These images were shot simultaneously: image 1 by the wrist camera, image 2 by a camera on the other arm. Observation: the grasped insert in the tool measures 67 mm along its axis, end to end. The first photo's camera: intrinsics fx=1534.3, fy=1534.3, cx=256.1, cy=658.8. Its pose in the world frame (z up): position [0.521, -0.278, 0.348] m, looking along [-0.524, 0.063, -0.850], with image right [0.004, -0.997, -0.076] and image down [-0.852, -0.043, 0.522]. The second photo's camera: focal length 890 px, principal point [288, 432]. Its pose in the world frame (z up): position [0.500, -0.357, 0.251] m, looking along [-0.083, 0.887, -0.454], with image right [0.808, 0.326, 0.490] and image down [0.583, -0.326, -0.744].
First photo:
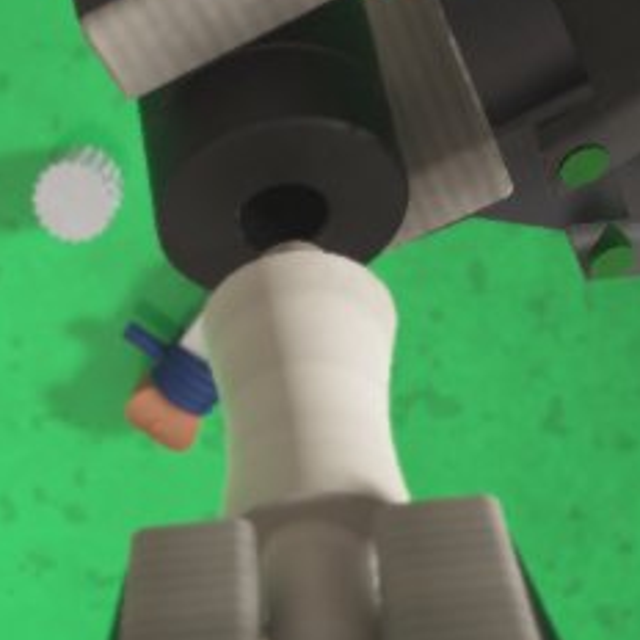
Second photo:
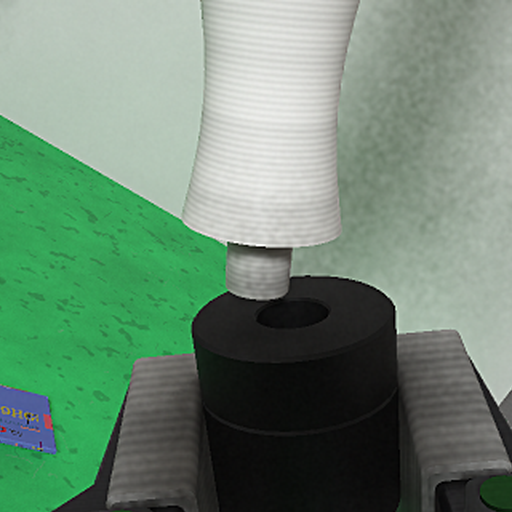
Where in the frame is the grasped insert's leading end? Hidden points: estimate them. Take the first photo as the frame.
[293, 271]

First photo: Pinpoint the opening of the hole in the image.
[283, 218]

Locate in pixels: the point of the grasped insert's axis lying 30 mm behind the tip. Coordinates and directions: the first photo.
[317, 542]

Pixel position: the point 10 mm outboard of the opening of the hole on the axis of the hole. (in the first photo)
[302, 312]

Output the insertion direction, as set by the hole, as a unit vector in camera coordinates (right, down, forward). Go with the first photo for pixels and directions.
[-0.14, -0.89, 0.44]

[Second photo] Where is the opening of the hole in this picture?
[292, 312]

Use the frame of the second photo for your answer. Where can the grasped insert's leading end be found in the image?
[256, 288]

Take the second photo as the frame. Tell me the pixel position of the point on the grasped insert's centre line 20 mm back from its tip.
[272, 86]

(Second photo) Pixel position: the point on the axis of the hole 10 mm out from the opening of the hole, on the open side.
[284, 219]

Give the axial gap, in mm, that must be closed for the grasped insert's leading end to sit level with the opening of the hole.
2.7 mm

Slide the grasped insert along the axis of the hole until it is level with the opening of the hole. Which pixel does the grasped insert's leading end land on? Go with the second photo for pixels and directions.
[259, 312]

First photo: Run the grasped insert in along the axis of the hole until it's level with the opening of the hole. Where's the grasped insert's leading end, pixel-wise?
[288, 247]

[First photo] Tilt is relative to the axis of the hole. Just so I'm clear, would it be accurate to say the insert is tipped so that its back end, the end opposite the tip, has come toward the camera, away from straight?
Yes

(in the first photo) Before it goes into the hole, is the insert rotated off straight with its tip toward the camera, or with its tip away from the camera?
It's rotated with its tip away from the camera.

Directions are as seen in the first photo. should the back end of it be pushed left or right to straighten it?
right

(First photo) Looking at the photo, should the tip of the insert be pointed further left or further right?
It should be pointed further left.

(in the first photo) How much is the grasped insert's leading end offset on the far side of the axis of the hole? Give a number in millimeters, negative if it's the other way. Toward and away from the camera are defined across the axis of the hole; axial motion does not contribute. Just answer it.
+3.6

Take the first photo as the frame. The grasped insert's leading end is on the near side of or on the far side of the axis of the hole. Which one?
Far side
